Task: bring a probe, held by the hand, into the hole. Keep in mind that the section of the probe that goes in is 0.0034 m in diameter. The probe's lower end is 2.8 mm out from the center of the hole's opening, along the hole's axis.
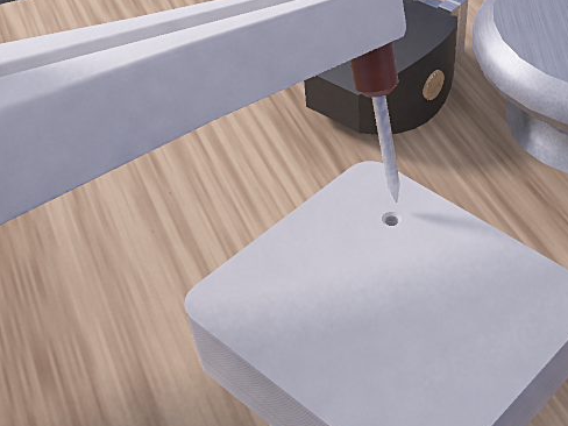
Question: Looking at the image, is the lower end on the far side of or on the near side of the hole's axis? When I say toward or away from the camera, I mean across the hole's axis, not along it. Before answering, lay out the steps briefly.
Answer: Lower end at (396, 202), hole at (391, 218)
Gap along the axis ≈ 2.8 mm
Pushed straight in, it lands at (396, 209)
Its miss has a component of 9.0 px to the far side
Scale that way ≈ 2.69 px/mm
Offset = 9.0 / 2.69 = 3.3 mm
Answer: Far side

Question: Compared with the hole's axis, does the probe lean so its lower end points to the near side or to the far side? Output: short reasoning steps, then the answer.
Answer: If it were straight, the probe would be seen about 46° from end-on
It's seen about 64° from end-on
Its tail end leans 64 - 46 = 18° to the far side, so its lower end points to the near side
Answer: Near side

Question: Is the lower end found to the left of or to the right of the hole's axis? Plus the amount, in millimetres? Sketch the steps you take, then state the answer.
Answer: Lower end at (396, 202), hole at (391, 218)
Gap along the axis ≈ 2.8 mm
Pushed straight in, it lands at (396, 209)
Its miss has a component of 4.9 px right
Scale that way ≈ 3.79 px/mm
Offset = 4.9 / 3.79 = 1.3 mm
Answer: 1.3 mm right

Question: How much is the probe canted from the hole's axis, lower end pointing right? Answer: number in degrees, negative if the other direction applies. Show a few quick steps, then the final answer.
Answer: Lower end at (396, 202)
30 mm back along its center line: (378, 93)
If it were straight, that would be at (397, 111)
The difference has a component of 19.8 px left
At about 4.15 px/mm, that's 19.8 / 4.15 = 4.8 mm
Its tail end leans asin(4.8 / 30) = 9° that way, so its lower end points right
Answer: 9

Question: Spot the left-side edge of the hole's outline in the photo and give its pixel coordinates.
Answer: (384, 218)

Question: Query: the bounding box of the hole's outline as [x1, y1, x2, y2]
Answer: [384, 213, 398, 223]

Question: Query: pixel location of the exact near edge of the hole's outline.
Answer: (391, 223)

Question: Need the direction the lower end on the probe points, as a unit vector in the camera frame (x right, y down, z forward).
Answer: [0.15, 0.85, 0.50]

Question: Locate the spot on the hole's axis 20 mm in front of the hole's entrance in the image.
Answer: (391, 161)

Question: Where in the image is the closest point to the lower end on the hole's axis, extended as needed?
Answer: (391, 211)
